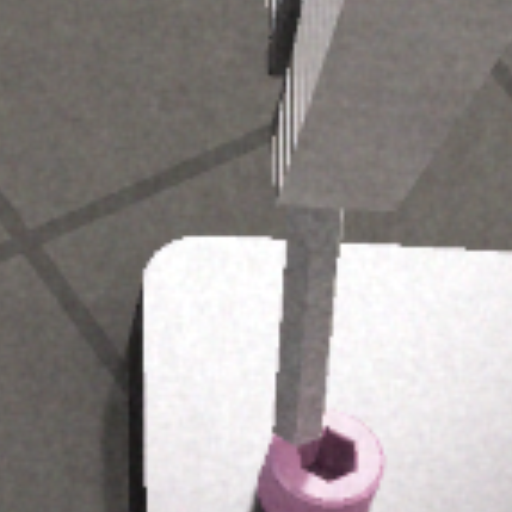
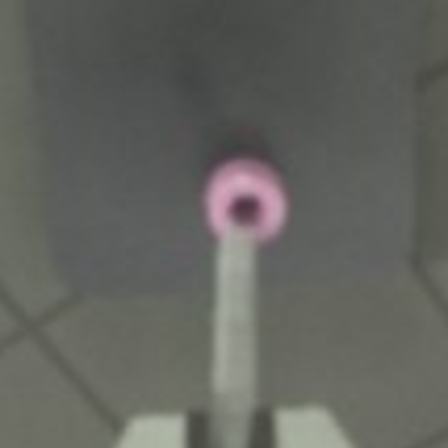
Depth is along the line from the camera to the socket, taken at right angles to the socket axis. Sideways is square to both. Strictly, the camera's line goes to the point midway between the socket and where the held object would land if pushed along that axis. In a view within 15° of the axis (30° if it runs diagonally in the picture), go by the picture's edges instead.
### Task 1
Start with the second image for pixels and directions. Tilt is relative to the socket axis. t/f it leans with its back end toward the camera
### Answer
false

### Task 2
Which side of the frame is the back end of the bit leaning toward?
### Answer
Left

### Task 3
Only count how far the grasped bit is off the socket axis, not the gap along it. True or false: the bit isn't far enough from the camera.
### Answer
False

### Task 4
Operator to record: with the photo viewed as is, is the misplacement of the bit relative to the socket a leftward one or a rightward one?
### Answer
Leftward

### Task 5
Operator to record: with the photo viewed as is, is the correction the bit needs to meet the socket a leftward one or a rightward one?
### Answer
Rightward

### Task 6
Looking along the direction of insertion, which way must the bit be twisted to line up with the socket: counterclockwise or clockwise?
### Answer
counterclockwise

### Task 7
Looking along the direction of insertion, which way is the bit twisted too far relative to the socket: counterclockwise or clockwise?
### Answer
clockwise

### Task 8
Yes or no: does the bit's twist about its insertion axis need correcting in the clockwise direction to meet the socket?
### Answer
No
